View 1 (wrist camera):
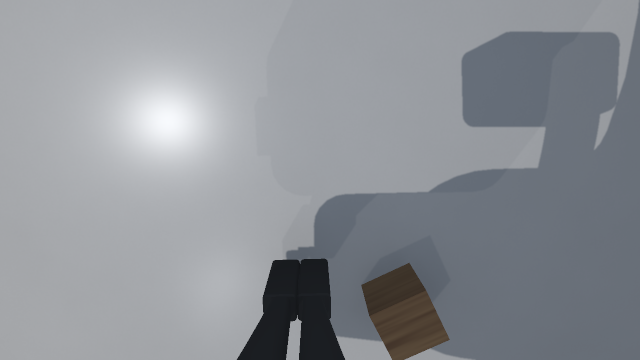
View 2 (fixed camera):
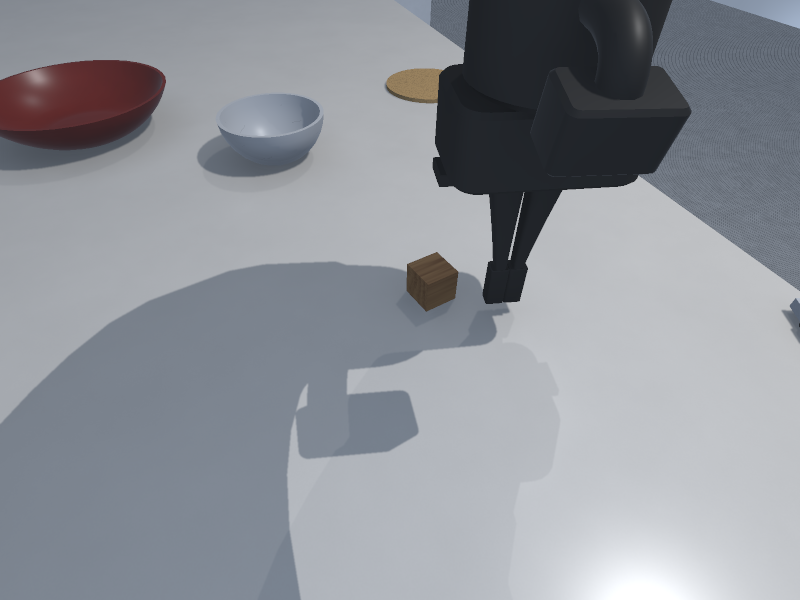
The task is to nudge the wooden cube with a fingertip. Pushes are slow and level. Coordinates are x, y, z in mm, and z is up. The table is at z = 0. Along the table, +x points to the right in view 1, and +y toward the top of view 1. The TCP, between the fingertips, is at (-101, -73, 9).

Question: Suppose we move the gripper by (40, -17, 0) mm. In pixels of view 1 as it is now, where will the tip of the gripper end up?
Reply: (405, 310)

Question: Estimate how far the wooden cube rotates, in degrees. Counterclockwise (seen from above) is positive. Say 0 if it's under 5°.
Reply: 10

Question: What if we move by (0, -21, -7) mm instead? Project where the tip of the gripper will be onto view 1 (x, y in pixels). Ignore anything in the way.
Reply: (301, 311)
